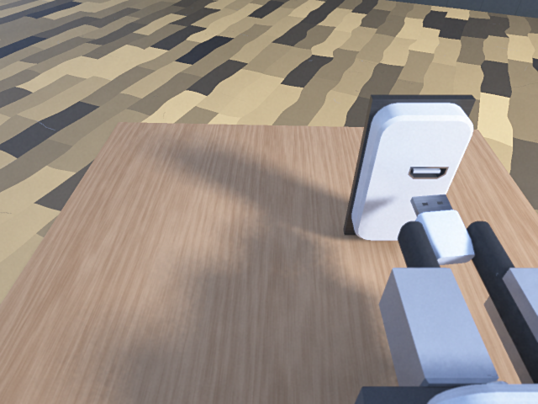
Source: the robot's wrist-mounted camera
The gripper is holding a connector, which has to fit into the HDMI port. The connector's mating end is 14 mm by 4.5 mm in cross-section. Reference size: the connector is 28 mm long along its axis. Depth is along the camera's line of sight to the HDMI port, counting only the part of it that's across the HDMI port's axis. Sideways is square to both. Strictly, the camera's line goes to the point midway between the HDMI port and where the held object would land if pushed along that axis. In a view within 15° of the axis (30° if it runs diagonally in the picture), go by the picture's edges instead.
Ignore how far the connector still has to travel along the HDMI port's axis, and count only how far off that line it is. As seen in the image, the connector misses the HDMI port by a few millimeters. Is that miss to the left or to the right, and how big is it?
To the left, 4.5 mm

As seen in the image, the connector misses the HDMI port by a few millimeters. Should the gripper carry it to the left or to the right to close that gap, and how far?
To the right, 4.5 mm

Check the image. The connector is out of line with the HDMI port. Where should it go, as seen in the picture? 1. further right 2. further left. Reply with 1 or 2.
1

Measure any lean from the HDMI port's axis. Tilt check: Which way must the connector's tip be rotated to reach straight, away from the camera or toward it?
The tip must be rotated 13° away from the camera.

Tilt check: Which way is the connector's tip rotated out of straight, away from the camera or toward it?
The tip is rotated 13° toward the camera.

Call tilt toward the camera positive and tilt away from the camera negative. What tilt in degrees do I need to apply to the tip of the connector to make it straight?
-13°

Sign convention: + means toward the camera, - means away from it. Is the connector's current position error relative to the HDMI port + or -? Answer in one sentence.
The error is -.

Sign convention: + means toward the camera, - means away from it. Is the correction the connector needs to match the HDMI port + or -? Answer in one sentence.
The correction is +.
